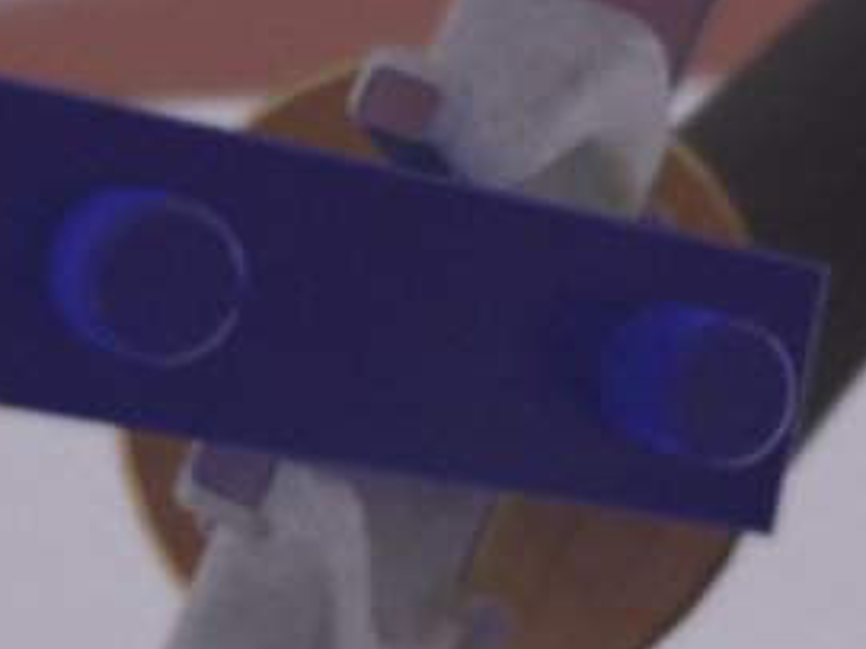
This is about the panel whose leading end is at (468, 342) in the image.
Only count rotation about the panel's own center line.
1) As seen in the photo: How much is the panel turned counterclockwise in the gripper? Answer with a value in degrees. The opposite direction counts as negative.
13
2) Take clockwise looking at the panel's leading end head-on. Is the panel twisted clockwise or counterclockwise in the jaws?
counterclockwise
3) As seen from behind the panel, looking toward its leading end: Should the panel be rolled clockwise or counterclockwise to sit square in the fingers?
counterclockwise
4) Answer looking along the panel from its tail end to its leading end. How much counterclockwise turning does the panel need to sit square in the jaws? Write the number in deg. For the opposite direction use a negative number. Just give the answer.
13
